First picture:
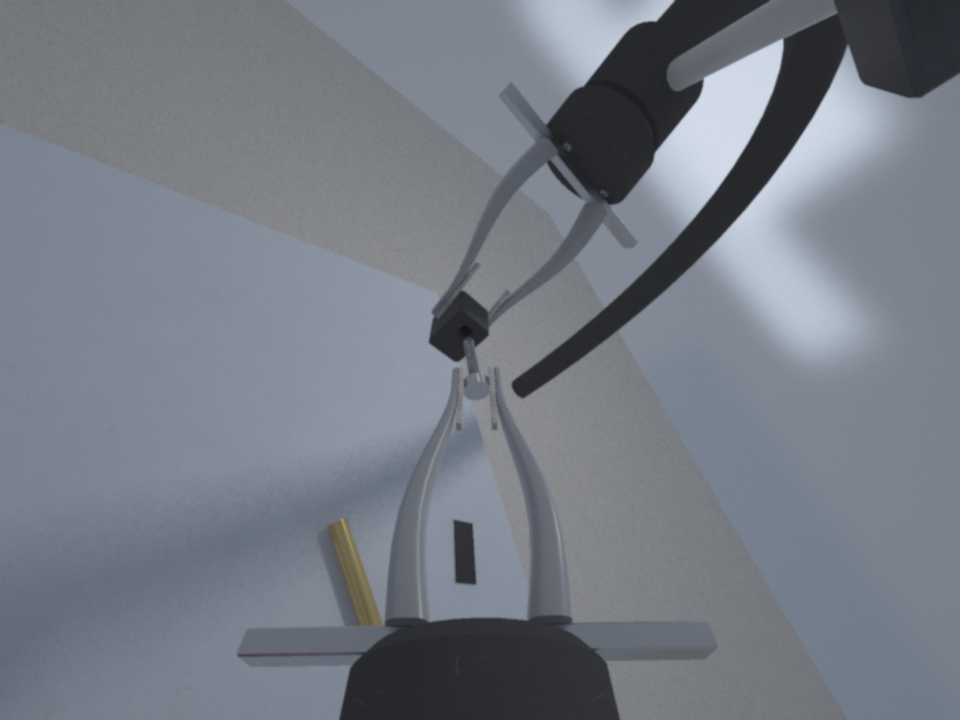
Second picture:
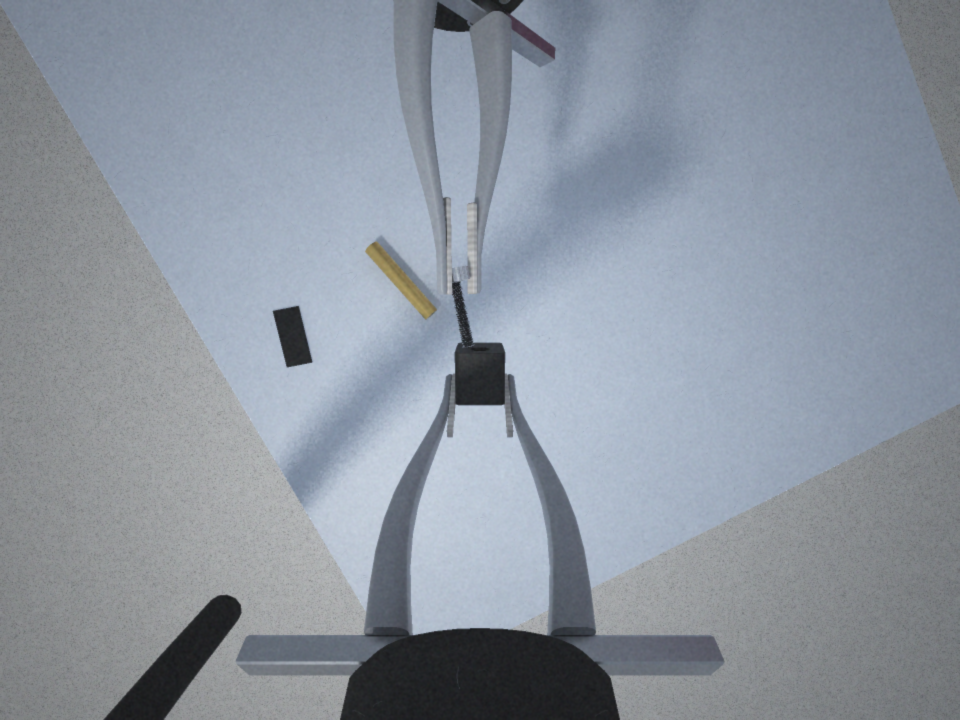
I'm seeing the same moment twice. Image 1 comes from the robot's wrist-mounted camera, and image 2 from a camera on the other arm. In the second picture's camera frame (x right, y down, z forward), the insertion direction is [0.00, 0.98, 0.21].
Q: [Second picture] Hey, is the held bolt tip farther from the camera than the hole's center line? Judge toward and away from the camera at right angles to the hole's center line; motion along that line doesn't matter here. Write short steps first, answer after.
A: The second picture: tip at [468, 346], hole at [480, 349]
The first picture: tip at [468, 341], hole at [465, 331]
Let g be the gap along the axis, d the offset away from the second picture's camera, and s the offset to the right in the second picture
s ≈ -5.5 mm
In the second picture it looks 1.2 mm out along the axis: 0.98 g + 0.18 d = 1.2
In the first picture it looks 2.2 mm across the axis (right is positive): -0.64 d - 0.77 s = 2.2
Solving: g = 0.6 mm, d = 3.2 mm
Final answer: Yes
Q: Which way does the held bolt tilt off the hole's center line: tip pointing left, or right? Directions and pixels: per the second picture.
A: Right
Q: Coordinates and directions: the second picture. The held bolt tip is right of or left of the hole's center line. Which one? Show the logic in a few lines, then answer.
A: Tip at [468, 346], hole at [480, 349]
Gap along the axis ≈ 0.7 mm
Pushed straight in, it lands at [468, 348]
Its miss has a component of 11.7 px left
Scale that way ≈ 2.12 px/mm
Offset = 11.7 / 2.12 = 5.5 mm
Final answer: Left
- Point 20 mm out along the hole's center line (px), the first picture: [464, 352]
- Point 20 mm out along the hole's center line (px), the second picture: [480, 306]
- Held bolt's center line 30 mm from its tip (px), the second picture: [455, 283]
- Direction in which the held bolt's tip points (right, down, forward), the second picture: [0.19, 0.96, 0.19]
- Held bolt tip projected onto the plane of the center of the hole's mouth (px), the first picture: [468, 341]
